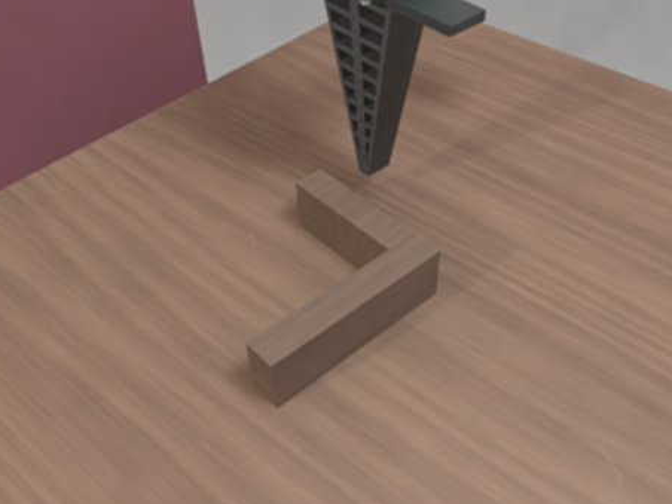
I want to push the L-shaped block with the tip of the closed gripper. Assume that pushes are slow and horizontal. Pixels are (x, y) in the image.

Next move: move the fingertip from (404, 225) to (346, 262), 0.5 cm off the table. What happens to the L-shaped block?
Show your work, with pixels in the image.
In the image, it goes mostly left.
The center of mass is at (351, 277). Projected to the push's height, it's at (351, 291).
The push's line passes above the center of mass.
Pushing left, above the center of mass, turns it counterclockwise.
Answer: It slides, and turns counterclockwise by about 10° (seen from above).
